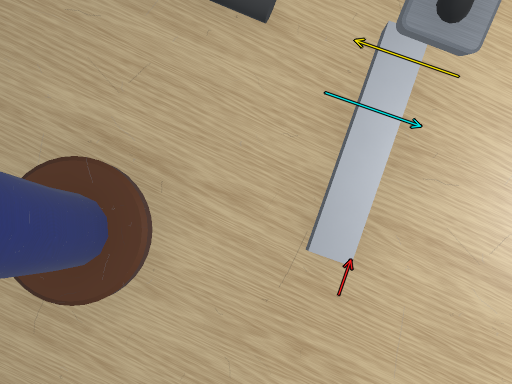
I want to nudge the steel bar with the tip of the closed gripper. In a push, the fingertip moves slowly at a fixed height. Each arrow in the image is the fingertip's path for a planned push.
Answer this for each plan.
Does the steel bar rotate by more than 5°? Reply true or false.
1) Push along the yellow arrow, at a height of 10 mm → true
